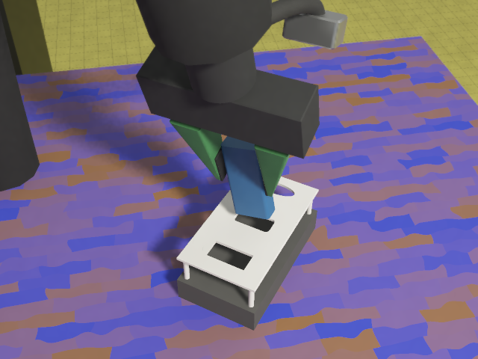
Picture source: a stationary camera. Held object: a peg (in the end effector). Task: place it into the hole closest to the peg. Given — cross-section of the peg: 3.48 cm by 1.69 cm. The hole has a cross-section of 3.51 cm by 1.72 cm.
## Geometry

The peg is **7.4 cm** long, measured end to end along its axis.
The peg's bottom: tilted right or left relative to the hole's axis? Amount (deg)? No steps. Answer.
right, 10°

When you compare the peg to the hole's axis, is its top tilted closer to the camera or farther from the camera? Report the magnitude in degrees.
farther, 6°

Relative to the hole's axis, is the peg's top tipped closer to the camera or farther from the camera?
farther

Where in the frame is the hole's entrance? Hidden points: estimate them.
[254, 219]

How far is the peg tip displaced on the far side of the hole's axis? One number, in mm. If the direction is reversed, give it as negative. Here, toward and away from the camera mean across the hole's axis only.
-1

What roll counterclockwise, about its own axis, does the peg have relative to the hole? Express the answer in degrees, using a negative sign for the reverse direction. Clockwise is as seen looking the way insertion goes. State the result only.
3

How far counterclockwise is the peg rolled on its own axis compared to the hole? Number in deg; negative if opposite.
3

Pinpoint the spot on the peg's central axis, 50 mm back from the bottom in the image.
[246, 166]

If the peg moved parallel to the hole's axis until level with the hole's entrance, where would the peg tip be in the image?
[254, 220]

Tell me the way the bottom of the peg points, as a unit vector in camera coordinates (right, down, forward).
[0.16, 0.79, 0.59]

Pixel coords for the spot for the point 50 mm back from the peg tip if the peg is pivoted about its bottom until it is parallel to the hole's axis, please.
[256, 169]

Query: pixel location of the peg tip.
[255, 210]
